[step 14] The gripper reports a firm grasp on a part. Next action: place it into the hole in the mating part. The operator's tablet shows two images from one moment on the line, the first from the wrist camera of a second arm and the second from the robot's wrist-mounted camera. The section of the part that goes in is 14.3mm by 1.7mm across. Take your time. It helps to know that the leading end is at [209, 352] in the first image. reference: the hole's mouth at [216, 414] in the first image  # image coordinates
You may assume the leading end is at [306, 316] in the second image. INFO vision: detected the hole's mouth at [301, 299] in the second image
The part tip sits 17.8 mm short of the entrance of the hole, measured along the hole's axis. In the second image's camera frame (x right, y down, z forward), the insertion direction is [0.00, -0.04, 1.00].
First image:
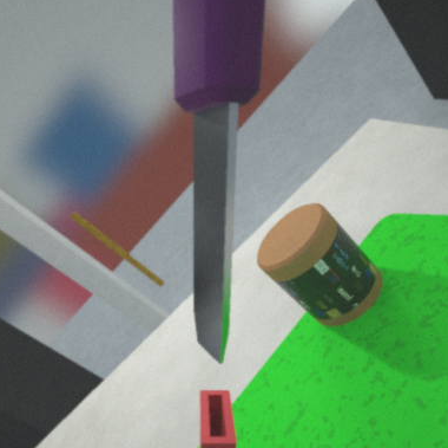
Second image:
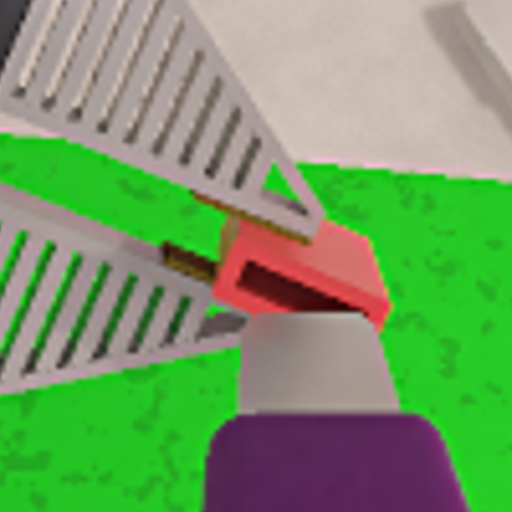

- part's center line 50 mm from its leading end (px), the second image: [325, 469]
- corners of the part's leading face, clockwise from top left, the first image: [197, 342], [200, 341], [223, 363], [219, 364]
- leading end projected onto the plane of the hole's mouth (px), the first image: [208, 416]
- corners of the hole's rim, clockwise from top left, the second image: [246, 258], [369, 312], [356, 340], [234, 286]
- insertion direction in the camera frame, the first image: [0.00, 0.93, 0.38]
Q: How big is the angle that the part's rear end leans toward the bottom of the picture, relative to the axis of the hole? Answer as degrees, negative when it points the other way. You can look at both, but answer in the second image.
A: 0
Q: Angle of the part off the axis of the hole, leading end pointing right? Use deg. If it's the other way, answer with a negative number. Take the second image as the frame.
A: 0
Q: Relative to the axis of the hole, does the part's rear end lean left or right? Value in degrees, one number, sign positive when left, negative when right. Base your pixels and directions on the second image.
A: 0
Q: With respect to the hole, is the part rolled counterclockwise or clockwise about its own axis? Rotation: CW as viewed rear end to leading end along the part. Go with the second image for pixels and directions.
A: counterclockwise
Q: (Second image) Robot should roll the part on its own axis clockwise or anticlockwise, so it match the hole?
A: clockwise
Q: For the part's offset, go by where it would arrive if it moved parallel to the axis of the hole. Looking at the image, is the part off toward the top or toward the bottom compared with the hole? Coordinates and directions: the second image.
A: It's off toward the top of the image.
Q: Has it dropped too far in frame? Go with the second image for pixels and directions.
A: No
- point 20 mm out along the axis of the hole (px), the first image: [218, 342]
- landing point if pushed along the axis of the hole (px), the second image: [301, 281]
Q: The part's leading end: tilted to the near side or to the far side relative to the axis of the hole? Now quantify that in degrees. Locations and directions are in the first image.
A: 0 degrees
